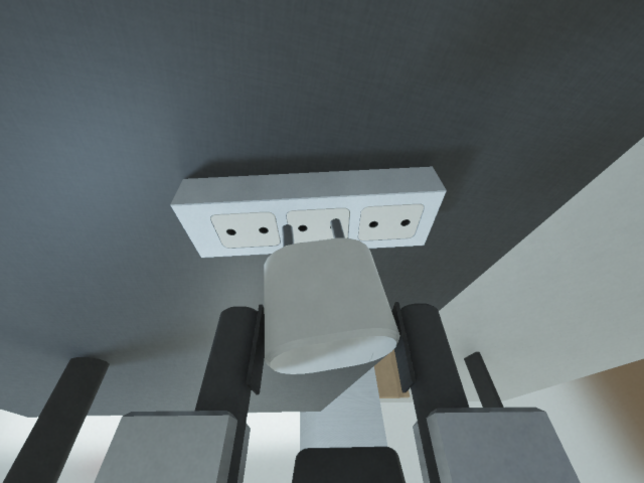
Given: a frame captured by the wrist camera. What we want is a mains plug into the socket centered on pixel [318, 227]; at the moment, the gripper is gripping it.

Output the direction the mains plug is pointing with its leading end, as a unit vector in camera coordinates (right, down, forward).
[-0.15, -0.74, 0.65]
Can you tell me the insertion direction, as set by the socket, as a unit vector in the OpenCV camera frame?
[-0.05, -0.75, 0.66]
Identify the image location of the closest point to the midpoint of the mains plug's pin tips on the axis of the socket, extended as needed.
(322, 278)
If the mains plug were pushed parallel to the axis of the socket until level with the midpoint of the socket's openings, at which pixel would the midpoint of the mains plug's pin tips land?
(309, 172)
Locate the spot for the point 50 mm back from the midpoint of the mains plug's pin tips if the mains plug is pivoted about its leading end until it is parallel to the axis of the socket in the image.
(316, 356)
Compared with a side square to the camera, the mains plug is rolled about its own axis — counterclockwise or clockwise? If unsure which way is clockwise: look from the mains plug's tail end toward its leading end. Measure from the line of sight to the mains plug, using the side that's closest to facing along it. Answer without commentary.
clockwise
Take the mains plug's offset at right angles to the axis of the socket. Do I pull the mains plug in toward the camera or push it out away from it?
Push it out away from the camera, 38 mm.
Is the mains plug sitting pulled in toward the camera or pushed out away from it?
Pulled in toward the camera, 38 mm.
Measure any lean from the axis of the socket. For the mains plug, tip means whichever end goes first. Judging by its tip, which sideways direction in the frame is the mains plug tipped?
Left
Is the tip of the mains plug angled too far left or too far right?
Too far left
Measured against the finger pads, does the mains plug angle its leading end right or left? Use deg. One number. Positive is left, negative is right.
+8
